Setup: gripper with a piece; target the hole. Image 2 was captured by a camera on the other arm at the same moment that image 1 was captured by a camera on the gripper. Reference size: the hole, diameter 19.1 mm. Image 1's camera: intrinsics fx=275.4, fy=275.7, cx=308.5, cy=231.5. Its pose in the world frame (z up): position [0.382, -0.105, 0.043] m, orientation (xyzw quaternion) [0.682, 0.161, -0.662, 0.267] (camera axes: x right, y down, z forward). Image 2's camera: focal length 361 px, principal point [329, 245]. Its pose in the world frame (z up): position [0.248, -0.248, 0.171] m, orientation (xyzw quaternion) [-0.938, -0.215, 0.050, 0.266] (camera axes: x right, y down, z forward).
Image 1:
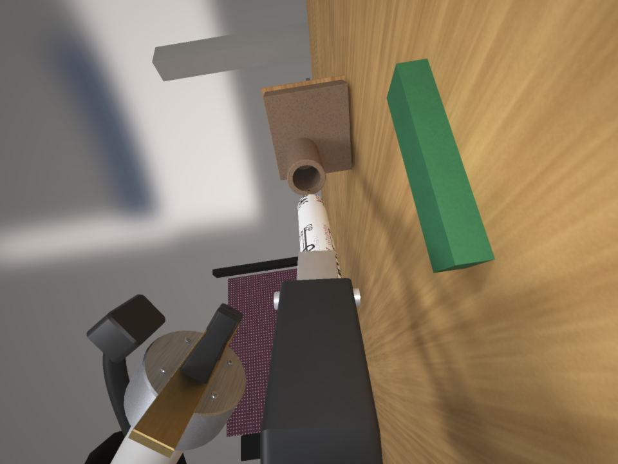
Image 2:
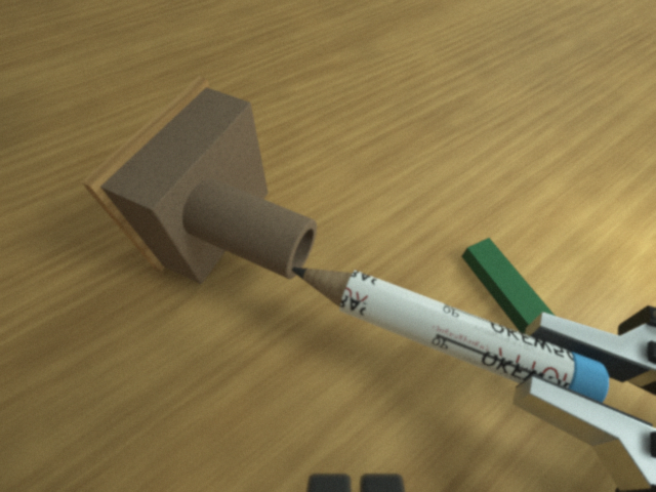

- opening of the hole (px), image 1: [306, 178]
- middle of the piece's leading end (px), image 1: [308, 191]
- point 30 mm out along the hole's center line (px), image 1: [309, 199]
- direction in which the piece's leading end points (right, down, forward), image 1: [-0.06, -0.54, 0.84]
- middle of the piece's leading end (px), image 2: [292, 269]
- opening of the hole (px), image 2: [303, 250]
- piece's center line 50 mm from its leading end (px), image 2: [412, 316]
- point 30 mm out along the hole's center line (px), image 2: [370, 278]
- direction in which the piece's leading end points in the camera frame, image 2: [-0.92, -0.34, 0.19]
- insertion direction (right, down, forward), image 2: [-0.90, -0.38, 0.21]
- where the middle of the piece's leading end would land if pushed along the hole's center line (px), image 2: [291, 268]
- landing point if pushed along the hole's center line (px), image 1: [308, 190]

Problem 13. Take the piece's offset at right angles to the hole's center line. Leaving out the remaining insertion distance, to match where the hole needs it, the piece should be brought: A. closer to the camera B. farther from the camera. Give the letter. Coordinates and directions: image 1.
A

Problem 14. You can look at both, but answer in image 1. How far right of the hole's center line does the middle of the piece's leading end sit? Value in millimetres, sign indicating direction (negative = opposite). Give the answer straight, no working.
0.3

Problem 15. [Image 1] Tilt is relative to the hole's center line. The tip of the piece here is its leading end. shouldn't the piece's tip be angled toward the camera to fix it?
yes

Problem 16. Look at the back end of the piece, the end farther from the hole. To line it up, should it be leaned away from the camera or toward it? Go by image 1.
Away

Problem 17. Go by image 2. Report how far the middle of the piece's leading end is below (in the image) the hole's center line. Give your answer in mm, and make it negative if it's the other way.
8.8

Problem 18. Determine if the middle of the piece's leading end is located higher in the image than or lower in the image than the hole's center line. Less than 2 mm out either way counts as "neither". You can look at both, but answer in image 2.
lower
